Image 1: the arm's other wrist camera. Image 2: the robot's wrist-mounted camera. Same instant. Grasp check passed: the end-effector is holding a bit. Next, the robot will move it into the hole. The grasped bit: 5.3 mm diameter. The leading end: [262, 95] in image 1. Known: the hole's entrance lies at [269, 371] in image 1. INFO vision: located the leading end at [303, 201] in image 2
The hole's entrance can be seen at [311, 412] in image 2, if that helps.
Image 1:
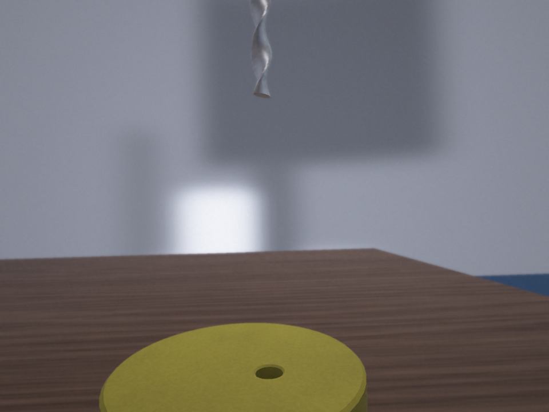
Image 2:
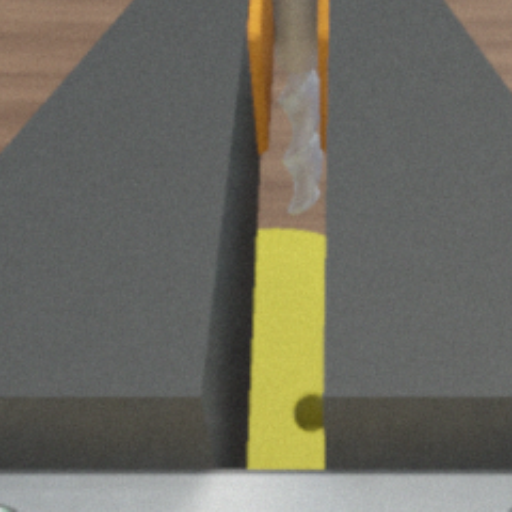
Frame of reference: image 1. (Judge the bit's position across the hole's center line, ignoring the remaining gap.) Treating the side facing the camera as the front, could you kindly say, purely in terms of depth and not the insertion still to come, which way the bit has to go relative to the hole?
Toward the front
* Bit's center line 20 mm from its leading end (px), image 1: [260, 14]
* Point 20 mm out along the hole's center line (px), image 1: [266, 281]
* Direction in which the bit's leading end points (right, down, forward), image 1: [0.02, 1.00, -0.03]
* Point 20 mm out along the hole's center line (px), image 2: [309, 363]
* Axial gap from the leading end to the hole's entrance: 64.0 mm
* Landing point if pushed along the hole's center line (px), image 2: [311, 392]
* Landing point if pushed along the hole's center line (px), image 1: [269, 364]
